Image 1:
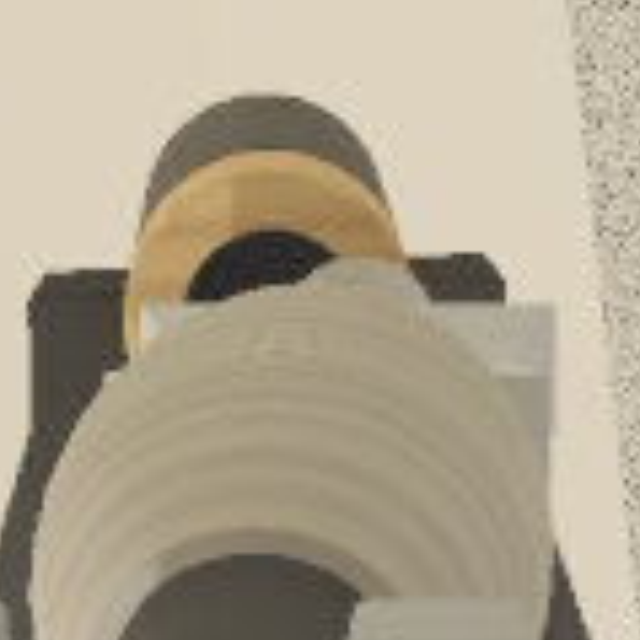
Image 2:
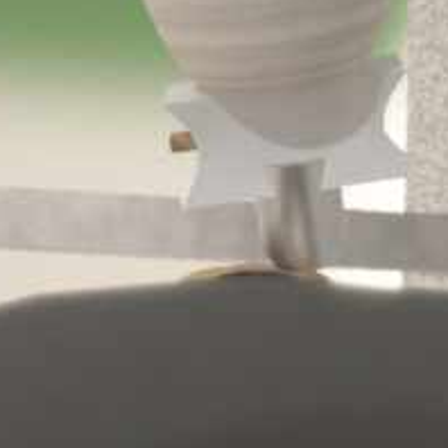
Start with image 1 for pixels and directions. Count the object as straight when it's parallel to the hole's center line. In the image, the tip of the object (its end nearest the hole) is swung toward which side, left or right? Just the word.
right
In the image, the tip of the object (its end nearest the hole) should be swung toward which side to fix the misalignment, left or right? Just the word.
left
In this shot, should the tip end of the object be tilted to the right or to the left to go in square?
It should be tilted to the left.
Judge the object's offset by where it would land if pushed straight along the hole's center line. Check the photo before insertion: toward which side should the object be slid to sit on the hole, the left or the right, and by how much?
The left, 5 mm
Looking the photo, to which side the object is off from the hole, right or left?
Right
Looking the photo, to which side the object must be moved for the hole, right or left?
Left
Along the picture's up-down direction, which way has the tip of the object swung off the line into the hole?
Upward
